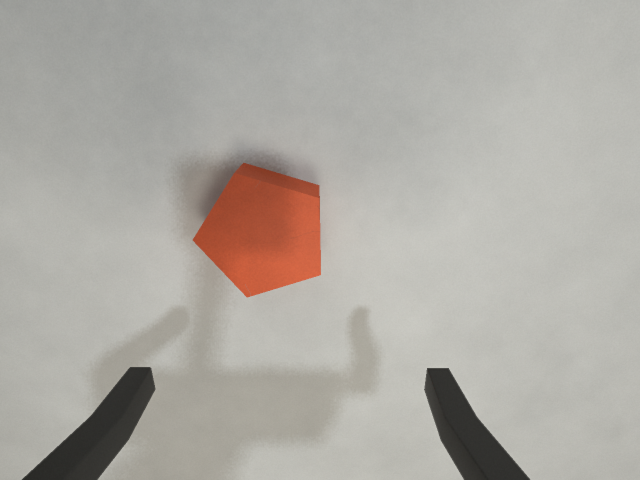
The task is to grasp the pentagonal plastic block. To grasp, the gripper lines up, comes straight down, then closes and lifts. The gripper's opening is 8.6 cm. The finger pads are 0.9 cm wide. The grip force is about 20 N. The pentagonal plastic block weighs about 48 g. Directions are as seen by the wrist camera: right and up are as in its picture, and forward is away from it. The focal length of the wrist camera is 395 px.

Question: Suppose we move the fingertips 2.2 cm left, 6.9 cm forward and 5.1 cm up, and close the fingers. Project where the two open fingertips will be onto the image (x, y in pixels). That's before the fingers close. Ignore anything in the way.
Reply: [168, 225] and [343, 225]

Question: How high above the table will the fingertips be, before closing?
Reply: 0.6 cm

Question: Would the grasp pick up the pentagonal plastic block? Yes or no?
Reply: Yes

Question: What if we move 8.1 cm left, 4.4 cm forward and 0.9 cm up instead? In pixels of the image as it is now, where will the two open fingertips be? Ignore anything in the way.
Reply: [7, 321] and [208, 322]

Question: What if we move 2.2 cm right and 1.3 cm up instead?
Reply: [222, 338] and [494, 339]

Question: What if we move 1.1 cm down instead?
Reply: [153, 414] and [425, 414]

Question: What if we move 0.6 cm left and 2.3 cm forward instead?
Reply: [162, 357] and [393, 357]
